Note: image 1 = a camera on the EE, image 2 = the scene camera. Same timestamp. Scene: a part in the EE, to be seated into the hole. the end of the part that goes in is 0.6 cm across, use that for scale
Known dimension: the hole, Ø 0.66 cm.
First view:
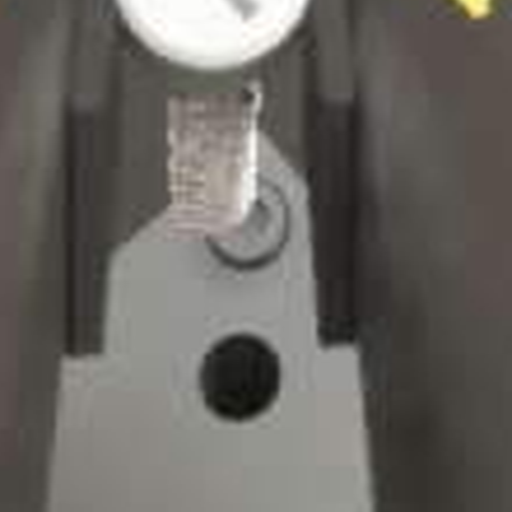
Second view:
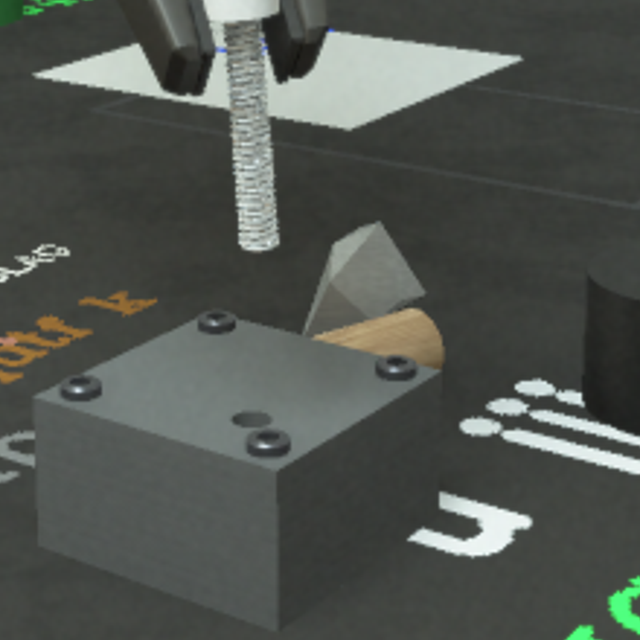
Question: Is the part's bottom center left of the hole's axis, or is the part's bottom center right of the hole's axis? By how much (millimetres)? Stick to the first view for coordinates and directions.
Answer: 0 mm

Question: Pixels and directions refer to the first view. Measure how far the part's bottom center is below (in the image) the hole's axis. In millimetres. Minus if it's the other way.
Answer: -5
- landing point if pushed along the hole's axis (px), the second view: (261, 432)
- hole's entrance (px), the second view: (251, 419)
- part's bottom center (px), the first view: (212, 192)
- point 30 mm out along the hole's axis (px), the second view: (250, 238)
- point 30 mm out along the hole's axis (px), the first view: (212, 268)
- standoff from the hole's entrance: 31 mm
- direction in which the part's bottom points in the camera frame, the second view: [0.08, 0.96, 0.26]

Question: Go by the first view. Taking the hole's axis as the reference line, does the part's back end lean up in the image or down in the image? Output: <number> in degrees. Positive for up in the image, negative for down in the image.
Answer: 0.4
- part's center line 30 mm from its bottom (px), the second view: (244, 53)
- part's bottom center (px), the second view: (260, 245)
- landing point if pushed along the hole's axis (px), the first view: (240, 309)
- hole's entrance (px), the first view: (240, 377)
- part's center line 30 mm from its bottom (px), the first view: (213, 39)
